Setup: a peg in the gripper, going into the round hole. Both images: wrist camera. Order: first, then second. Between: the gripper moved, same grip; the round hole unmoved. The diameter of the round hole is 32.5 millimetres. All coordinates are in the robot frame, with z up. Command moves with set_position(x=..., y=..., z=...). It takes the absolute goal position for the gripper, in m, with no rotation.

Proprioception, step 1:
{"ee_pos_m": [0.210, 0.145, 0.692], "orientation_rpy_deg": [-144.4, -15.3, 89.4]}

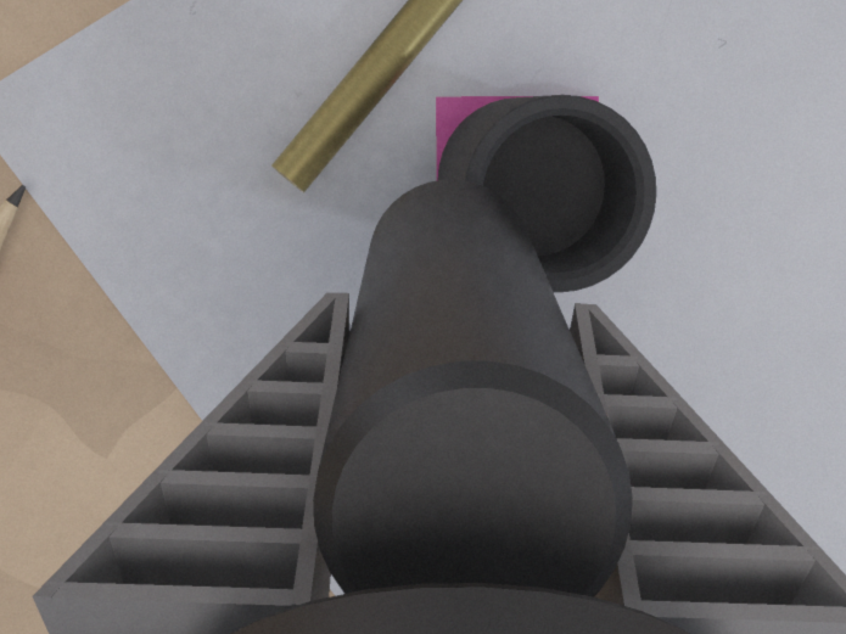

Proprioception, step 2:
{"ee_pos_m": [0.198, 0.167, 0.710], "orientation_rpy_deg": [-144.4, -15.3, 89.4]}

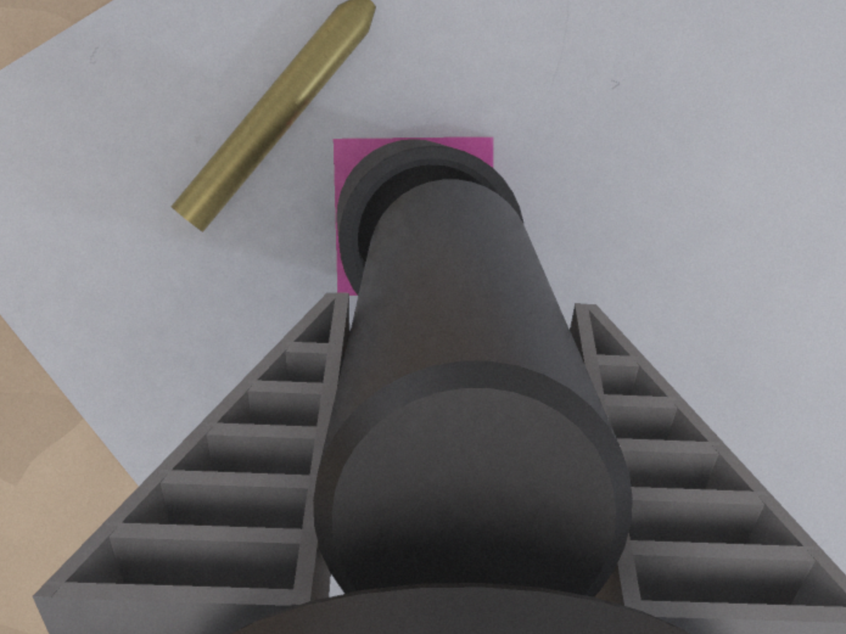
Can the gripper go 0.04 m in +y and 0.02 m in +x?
set_position(x=0.218, y=0.207, z=0.710)
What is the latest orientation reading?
[-144.4, -15.3, 89.4]
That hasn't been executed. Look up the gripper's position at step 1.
[0.210, 0.145, 0.692]
